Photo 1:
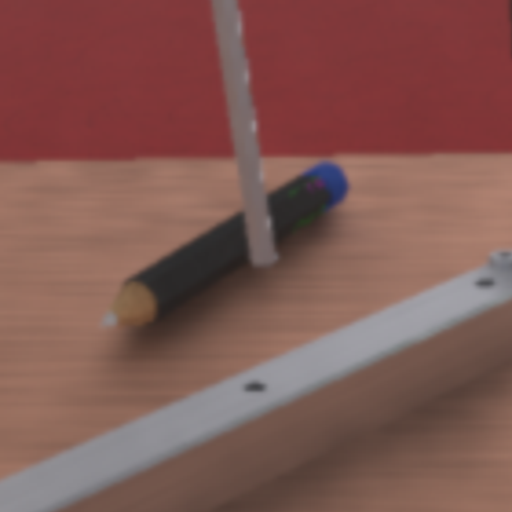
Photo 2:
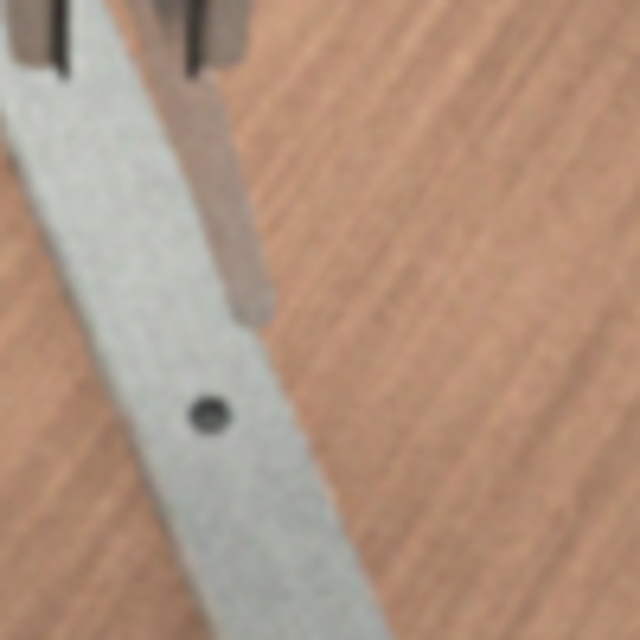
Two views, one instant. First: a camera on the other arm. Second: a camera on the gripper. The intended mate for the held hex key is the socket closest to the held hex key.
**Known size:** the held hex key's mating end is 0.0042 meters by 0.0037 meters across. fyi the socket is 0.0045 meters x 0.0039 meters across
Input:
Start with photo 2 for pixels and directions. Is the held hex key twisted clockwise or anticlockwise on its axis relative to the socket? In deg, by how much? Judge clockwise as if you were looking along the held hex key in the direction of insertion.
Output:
Can't tell exactly from this view: somewhere between 32° clockwise and 3° anticlockwise. I'd look again from closer, or from another side.

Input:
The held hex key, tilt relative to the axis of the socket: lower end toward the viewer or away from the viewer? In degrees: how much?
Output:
3° away

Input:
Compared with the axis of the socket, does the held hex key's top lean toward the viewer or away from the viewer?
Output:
toward

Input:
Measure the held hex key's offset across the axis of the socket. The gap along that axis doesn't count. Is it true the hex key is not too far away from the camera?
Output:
No

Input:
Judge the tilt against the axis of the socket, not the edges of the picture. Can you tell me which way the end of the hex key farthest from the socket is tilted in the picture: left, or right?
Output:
Left

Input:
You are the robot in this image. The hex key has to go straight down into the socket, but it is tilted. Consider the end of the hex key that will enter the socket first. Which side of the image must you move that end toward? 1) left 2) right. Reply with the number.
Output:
1
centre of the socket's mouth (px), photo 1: x=255, y=387
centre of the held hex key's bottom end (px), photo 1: x=264, y=263
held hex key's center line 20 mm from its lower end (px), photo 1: x=245, y=141
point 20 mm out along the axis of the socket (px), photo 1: x=248, y=274
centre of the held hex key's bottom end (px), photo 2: x=254, y=310
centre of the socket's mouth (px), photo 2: x=210, y=415
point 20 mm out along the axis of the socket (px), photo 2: x=208, y=337
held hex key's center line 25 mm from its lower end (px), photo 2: x=221, y=199
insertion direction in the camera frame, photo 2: [0.04, 0.26, 0.96]
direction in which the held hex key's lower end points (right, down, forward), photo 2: [0.15, 0.21, 0.97]
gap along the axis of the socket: 23 mm
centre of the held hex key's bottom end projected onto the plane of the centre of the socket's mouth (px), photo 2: x=251, y=401
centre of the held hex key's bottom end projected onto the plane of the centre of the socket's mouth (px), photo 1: x=272, y=393
